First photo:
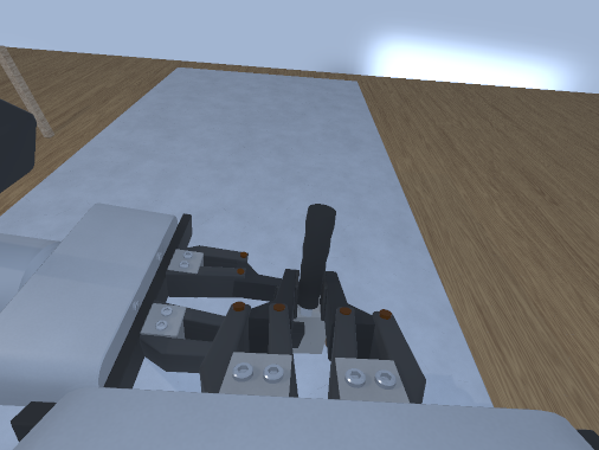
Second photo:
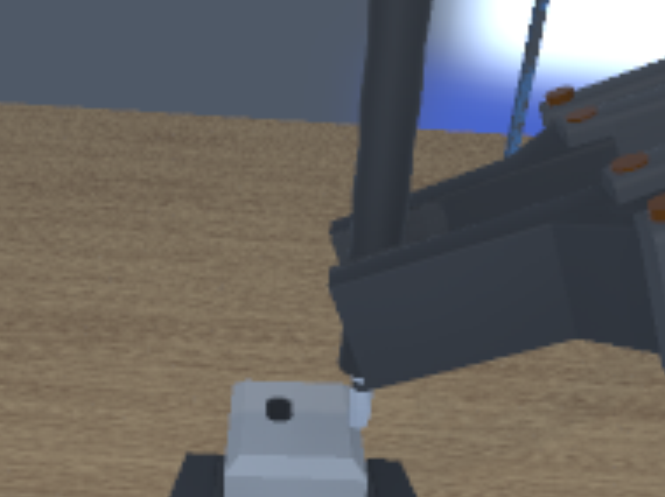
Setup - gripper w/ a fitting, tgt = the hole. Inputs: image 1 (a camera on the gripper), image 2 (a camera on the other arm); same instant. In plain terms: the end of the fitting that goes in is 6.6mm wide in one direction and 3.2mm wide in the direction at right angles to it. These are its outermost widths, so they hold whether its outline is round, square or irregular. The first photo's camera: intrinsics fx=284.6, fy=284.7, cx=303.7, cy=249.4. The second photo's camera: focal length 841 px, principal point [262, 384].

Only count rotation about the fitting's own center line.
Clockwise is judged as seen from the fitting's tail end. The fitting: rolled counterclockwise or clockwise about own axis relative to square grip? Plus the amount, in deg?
Clockwise, 10.8°
